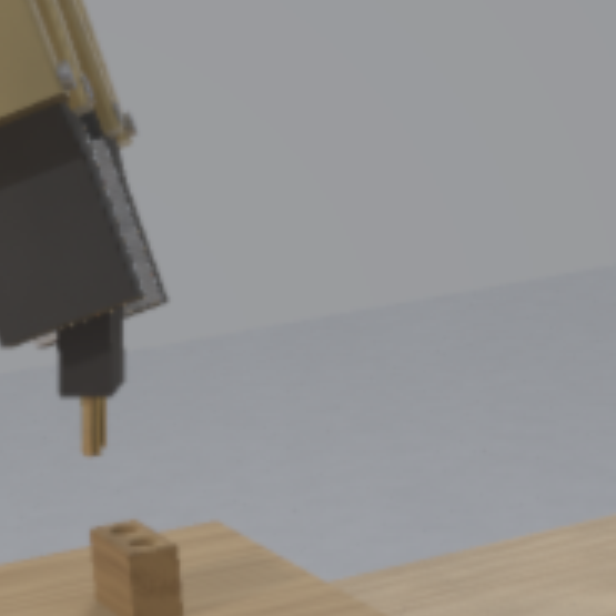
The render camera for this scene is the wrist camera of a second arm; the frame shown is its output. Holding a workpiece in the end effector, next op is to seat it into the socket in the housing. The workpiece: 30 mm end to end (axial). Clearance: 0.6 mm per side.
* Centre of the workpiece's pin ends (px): (95, 450)
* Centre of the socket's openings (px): (132, 535)
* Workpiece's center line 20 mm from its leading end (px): (91, 336)
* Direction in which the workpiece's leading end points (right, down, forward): [0.04, 0.99, 0.15]
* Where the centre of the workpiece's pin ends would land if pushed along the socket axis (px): (100, 511)
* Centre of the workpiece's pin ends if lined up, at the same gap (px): (127, 472)
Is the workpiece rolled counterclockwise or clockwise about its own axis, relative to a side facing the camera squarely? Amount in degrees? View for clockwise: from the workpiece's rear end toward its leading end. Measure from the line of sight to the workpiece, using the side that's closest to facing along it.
Clockwise, 8.4°
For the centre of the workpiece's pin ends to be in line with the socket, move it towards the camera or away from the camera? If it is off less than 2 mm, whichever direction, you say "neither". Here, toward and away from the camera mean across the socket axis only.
Towards
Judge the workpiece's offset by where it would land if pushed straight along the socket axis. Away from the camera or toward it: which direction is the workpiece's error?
Away from the camera.
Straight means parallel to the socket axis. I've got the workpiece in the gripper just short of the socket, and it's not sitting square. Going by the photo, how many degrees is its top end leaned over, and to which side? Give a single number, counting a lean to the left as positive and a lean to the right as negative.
-3.0°
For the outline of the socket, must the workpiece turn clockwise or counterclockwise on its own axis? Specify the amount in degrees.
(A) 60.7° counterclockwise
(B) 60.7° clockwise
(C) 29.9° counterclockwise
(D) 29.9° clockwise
C
